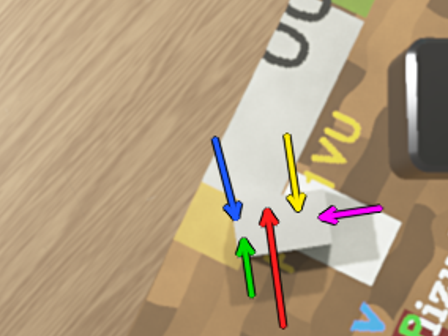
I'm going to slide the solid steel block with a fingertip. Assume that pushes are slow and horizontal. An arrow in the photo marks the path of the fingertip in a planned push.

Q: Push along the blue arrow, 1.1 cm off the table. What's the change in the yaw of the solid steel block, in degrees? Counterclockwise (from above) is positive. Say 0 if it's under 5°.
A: 28
